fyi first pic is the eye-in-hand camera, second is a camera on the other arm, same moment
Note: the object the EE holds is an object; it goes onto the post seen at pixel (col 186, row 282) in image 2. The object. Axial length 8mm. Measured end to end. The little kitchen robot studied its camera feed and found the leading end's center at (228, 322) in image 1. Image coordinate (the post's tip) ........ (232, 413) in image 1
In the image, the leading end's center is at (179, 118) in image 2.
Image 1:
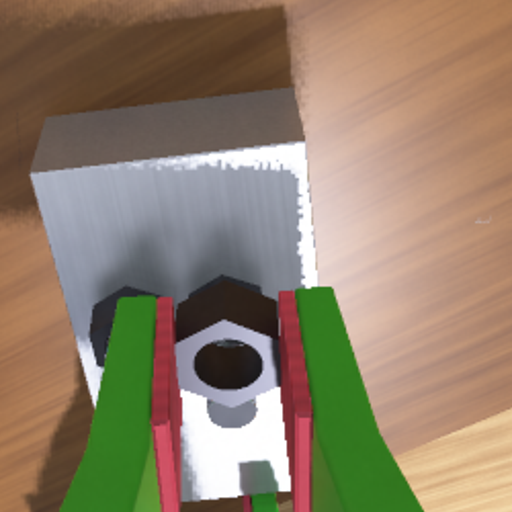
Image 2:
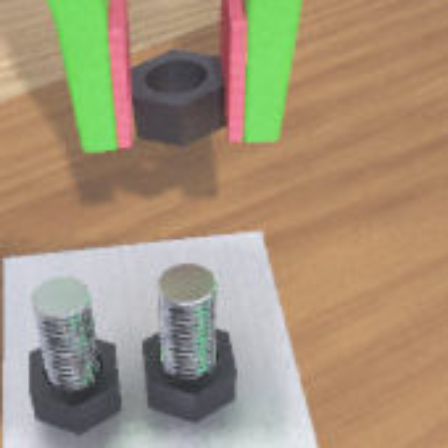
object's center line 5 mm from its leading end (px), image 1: (228, 347)
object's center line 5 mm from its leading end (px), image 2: (177, 94)
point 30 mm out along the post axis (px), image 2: (183, 129)
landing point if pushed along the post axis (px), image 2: (180, 158)
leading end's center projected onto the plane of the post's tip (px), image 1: (226, 282)

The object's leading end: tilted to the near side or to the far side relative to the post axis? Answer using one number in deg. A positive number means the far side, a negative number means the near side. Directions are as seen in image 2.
-1

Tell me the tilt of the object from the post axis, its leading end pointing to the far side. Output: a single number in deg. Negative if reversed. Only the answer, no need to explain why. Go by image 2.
-1

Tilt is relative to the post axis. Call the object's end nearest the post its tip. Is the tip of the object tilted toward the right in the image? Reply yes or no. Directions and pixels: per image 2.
yes

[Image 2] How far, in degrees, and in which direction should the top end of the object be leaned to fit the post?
3° to the right

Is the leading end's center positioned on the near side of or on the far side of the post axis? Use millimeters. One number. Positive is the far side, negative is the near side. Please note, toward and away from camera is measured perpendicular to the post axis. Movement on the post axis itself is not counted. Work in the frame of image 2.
32.9
